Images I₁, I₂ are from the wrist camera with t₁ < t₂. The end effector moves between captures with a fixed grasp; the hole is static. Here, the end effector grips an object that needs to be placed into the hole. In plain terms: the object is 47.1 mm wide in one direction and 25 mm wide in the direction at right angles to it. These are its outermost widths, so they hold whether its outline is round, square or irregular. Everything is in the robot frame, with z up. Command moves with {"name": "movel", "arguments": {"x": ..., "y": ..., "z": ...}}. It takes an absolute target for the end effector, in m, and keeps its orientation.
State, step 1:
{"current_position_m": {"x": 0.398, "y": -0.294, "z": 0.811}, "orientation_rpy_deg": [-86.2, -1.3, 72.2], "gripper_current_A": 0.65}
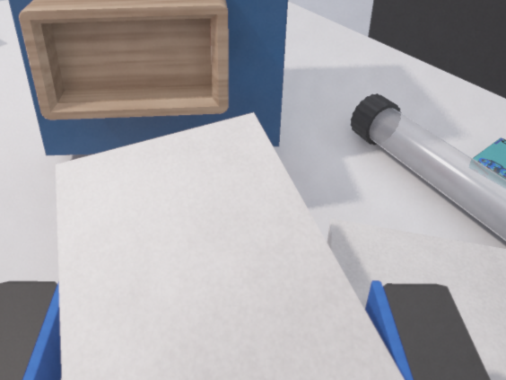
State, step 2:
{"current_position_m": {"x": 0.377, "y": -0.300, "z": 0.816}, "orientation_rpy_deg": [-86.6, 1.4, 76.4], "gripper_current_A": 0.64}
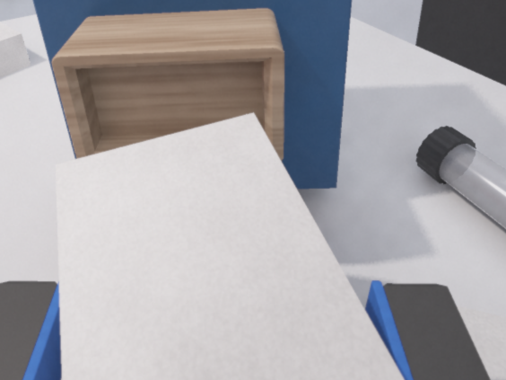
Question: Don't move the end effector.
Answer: {"name": "movel", "arguments": {"x": 0.377, "y": -0.300, "z": 0.816}}
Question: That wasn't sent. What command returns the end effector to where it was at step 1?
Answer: {"name": "movel", "arguments": {"x": 0.398, "y": -0.294, "z": 0.811}}
